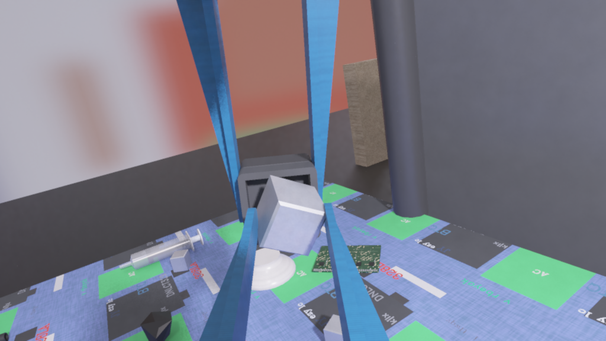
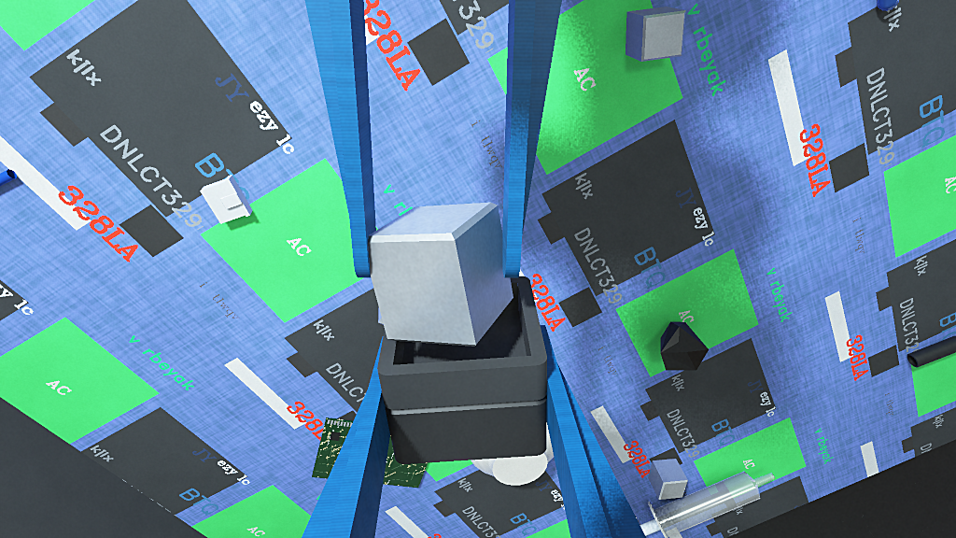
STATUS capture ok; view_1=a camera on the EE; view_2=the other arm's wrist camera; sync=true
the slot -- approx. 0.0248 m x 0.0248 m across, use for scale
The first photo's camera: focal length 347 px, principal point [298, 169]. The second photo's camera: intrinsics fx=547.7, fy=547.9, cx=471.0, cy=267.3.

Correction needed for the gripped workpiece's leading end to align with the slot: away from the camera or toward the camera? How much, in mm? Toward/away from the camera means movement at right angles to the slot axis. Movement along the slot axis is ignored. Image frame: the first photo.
away, 3.6 mm
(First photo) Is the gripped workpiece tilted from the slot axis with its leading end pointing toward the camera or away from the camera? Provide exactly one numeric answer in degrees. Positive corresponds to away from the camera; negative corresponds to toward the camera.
-10
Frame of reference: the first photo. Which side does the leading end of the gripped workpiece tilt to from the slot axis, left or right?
left
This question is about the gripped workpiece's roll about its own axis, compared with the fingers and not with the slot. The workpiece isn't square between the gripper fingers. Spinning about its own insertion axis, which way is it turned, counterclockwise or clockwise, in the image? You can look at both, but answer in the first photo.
clockwise
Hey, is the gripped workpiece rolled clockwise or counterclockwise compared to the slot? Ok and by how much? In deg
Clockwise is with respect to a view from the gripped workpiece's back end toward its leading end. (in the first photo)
clockwise, 25 deg
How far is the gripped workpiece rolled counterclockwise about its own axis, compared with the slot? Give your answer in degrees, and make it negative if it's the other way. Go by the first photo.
-25
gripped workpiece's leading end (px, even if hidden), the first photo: [283, 200]
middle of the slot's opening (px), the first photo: [280, 207]
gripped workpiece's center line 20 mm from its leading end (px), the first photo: [294, 230]
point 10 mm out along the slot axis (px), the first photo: [281, 217]
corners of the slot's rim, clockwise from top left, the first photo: [245, 180], [310, 174], [314, 232], [252, 239]
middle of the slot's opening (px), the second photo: [461, 319]
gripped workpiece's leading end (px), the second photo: [453, 321]
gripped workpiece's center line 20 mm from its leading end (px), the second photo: [431, 221]
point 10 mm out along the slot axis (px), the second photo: [457, 276]
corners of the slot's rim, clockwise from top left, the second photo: [404, 290], [517, 282], [531, 355], [392, 365]
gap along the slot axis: 2.3 mm
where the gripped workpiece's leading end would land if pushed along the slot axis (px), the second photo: [454, 331]
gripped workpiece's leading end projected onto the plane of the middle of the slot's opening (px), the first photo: [283, 198]
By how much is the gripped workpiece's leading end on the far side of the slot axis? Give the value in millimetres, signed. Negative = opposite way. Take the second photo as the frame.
-3.6
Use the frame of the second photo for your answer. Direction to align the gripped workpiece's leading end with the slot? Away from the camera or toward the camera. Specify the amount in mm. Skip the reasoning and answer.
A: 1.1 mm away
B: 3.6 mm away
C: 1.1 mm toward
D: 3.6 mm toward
B
